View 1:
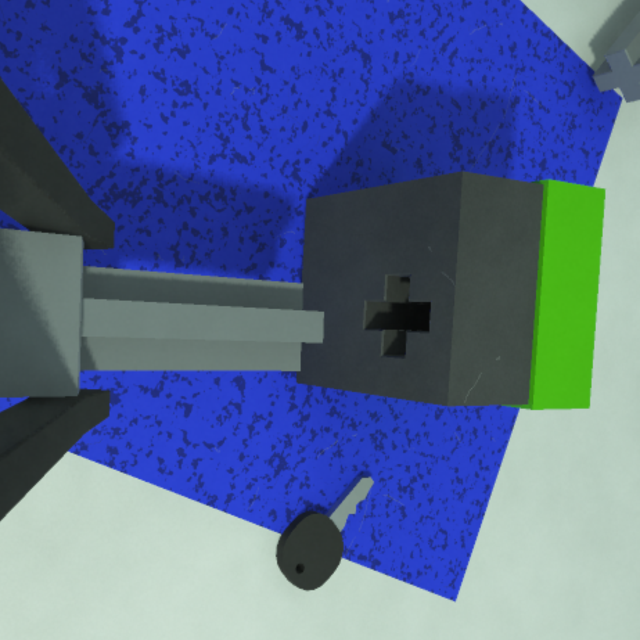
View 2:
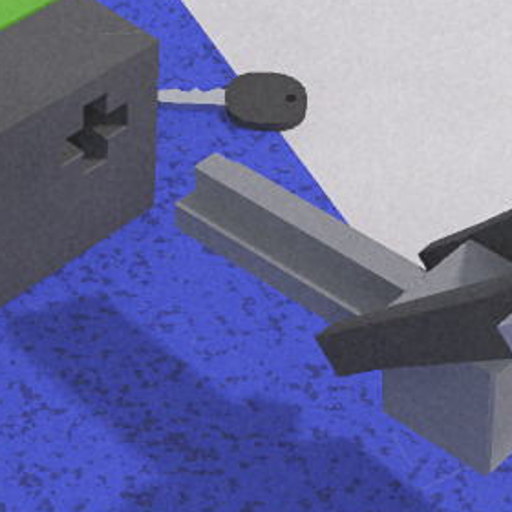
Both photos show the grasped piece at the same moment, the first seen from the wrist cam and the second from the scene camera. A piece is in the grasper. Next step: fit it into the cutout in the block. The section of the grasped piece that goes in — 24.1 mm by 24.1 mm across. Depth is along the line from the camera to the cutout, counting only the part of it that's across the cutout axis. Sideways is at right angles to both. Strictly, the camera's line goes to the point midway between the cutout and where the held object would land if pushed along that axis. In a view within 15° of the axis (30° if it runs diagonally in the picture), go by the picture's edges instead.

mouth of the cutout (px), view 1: (395, 315)
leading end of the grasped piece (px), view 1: (292, 327)
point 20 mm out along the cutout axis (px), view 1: (344, 313)
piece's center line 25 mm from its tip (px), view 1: (221, 324)
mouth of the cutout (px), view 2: (95, 133)
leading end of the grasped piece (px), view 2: (205, 193)
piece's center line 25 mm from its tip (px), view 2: (273, 233)
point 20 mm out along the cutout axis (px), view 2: (145, 167)
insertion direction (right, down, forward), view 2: [-0.73, -0.40, 0.55]
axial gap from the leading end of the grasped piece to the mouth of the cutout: 38.4 mm
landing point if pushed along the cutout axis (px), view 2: (107, 127)
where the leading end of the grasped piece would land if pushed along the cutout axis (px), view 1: (392, 330)
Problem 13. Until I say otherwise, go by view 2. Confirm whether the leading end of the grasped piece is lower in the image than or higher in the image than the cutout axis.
higher
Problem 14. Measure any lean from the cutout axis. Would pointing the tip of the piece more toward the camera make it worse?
No
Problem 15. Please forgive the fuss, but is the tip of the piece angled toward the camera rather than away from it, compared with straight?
No
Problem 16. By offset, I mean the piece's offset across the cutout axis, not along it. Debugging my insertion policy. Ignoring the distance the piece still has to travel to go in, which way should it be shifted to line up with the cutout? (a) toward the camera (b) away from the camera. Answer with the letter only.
a
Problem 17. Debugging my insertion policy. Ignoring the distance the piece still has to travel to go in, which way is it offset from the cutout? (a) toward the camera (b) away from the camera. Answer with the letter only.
b
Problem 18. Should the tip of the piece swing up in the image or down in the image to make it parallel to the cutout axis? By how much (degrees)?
2.5° up
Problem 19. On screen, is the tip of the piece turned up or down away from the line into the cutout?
down
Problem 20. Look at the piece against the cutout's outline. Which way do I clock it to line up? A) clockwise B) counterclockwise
A
